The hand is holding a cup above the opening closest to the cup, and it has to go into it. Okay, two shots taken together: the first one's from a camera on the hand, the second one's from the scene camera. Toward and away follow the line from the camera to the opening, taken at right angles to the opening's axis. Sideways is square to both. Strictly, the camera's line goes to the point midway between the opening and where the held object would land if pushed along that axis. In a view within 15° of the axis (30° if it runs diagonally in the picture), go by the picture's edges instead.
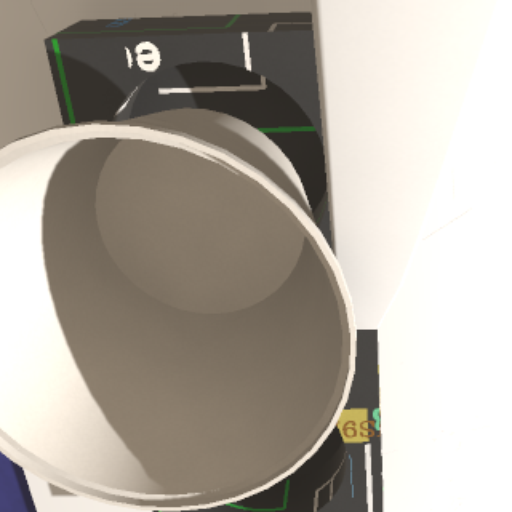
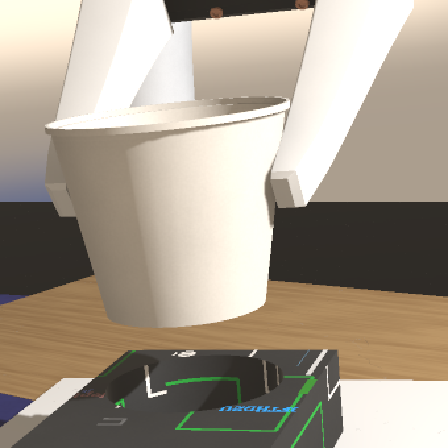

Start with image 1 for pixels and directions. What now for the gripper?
It's lined up and straight, so push it straight in.
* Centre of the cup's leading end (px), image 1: (201, 218)
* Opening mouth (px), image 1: (217, 179)
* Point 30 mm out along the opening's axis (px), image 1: (197, 220)
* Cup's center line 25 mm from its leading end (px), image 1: (181, 260)
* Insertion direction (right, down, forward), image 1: [0.00, -0.53, 0.85]
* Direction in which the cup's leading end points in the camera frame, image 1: [0.00, -0.53, 0.85]
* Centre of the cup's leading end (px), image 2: (186, 306)
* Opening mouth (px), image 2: (194, 382)
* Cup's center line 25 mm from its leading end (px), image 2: (178, 229)
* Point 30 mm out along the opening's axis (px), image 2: (184, 294)
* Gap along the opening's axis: 26.2 mm
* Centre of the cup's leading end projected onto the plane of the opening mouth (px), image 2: (194, 383)
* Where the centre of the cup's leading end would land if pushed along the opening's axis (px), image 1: (219, 183)
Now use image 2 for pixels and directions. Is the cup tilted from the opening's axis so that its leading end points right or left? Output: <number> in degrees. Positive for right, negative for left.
0
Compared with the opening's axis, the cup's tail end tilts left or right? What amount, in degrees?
0°
